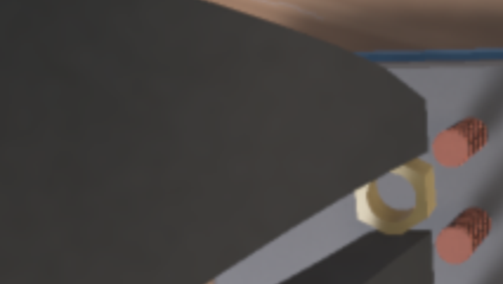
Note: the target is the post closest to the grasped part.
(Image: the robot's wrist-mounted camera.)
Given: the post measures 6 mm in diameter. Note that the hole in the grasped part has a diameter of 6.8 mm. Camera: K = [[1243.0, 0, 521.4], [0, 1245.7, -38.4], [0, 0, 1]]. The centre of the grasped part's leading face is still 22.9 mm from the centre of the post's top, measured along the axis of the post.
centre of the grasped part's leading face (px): (400, 185)
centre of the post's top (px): (450, 148)
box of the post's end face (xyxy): [432, 130, 469, 167]
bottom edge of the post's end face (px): (450, 167)
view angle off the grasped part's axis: 23 deg
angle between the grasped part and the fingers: 9 deg
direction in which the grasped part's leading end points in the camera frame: [0.16, -0.13, 0.98]
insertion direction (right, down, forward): [0.16, 0.00, 0.99]
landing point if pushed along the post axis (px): (439, 158)
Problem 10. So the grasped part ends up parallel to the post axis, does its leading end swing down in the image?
yes
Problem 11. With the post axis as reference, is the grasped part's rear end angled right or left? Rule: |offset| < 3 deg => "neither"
neither
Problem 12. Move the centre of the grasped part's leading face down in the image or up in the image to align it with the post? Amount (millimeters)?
1.6 mm up
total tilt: 8 deg
